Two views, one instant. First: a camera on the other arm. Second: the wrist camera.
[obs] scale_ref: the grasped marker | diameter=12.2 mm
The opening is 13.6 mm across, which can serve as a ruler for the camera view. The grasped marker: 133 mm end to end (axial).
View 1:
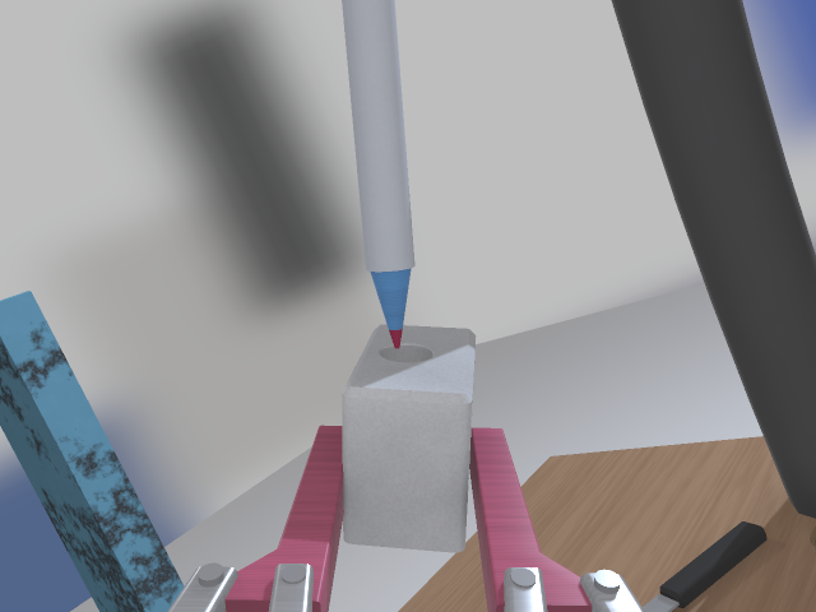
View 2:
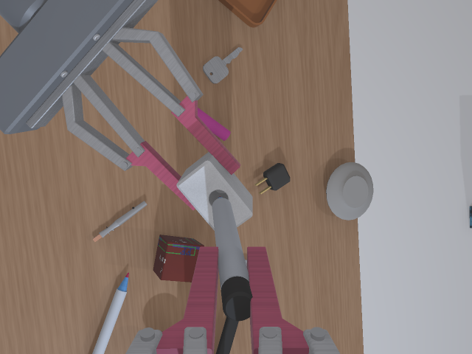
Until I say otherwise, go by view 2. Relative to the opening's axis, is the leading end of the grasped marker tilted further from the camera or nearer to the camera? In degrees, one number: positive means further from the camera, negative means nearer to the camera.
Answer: 2
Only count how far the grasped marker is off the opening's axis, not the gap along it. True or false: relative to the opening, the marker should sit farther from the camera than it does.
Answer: True
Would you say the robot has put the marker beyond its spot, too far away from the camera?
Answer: No
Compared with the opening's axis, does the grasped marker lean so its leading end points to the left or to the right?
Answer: Left
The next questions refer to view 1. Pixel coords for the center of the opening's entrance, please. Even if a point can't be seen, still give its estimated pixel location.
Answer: (406, 352)
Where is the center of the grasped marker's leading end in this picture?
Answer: (397, 348)
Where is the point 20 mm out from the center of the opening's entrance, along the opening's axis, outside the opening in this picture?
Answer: (408, 276)
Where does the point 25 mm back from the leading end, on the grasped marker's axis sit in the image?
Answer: (389, 250)
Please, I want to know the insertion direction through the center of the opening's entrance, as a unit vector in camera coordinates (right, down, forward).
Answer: [-0.02, 0.96, 0.29]
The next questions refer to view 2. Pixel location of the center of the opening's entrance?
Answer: (218, 199)
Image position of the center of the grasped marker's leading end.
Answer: (219, 197)
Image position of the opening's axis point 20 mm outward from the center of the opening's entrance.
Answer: (215, 209)
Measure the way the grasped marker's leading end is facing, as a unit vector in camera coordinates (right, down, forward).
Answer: [-0.09, -0.26, 0.96]
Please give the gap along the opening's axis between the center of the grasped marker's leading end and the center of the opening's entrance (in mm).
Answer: 1.4 mm
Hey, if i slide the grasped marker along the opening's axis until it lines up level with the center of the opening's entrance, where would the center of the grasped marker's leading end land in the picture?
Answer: (220, 196)
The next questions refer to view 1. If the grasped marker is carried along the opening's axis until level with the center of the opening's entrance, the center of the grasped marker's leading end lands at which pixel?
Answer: (397, 353)
